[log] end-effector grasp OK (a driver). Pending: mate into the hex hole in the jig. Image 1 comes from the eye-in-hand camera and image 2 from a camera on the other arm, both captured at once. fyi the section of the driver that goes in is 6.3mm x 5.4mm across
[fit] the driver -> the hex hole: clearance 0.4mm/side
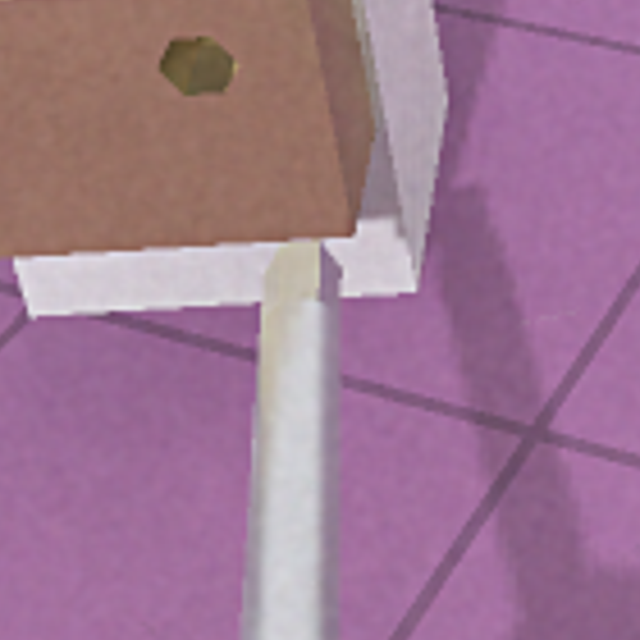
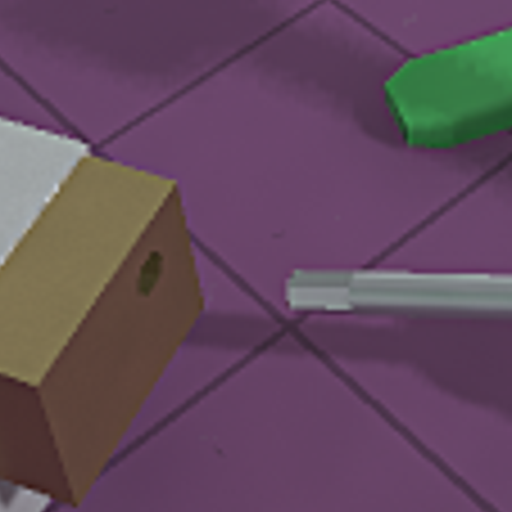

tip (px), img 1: (302, 269)
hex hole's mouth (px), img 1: (198, 66)
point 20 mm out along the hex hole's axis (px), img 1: (150, 221)
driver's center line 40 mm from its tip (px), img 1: (292, 572)
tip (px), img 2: (293, 291)
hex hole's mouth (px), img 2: (149, 273)
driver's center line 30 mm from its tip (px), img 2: (489, 297)
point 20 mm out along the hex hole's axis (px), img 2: (274, 314)
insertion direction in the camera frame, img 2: [-0.92, -0.20, 0.35]
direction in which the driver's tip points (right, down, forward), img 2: [-0.94, 0.05, 0.34]
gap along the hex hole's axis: 16.8 mm
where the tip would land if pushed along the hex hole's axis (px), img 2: (193, 259)
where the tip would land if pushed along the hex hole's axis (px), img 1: (332, 138)
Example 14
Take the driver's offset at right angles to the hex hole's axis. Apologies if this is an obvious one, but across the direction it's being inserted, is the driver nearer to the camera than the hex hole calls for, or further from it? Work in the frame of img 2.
further
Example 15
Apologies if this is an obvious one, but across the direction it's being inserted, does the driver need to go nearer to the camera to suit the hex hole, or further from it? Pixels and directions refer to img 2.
nearer
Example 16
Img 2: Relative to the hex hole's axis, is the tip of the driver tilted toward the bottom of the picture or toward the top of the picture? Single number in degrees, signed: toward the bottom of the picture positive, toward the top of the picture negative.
+14
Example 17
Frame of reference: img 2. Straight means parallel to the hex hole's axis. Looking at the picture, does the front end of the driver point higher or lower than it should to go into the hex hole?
lower
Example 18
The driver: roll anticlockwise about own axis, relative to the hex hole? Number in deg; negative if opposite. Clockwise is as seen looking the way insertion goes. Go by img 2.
-4
